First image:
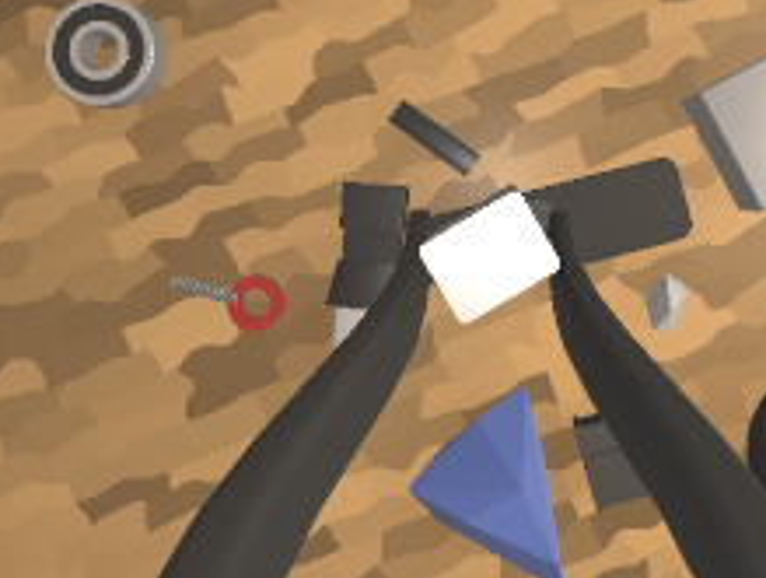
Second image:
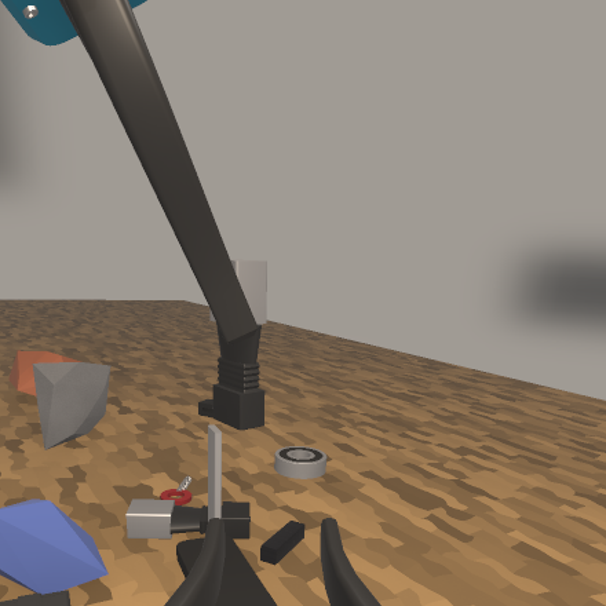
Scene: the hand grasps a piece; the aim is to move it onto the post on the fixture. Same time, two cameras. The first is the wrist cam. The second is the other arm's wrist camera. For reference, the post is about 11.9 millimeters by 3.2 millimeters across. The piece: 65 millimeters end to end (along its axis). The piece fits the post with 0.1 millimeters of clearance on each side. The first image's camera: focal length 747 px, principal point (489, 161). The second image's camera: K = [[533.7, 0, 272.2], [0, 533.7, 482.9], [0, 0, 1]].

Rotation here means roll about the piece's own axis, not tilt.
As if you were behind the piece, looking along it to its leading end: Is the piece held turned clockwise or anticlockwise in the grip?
Anticlockwise
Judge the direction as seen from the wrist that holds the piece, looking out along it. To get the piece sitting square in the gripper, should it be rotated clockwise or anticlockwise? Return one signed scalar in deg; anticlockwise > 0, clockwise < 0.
-31
